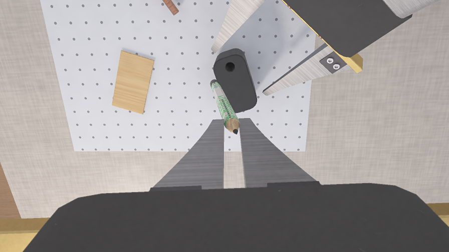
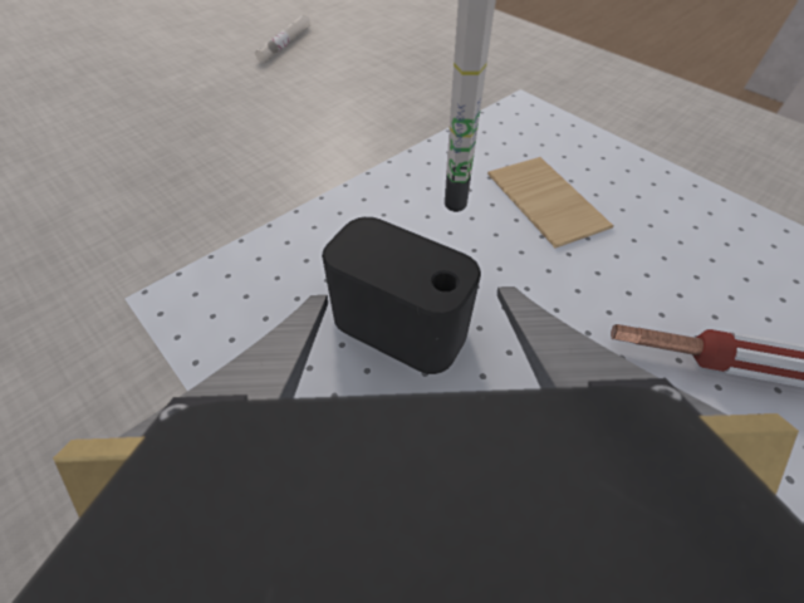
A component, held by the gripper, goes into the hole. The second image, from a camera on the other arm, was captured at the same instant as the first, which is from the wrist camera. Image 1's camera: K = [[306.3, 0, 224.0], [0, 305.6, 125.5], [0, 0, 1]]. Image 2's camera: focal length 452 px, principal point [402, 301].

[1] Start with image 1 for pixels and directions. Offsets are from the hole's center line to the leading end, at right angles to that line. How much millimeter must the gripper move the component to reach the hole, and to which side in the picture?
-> 14.4 mm to the right
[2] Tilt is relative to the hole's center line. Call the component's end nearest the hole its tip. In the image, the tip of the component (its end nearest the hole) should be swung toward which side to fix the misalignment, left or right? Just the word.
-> right
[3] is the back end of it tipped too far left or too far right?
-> right
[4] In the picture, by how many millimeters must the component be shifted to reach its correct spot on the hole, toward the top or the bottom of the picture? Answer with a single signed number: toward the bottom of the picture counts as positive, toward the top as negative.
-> -11.8 mm
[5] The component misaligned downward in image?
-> Yes
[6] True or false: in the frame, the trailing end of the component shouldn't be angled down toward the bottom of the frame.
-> False
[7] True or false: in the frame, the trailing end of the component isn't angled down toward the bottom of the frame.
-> True
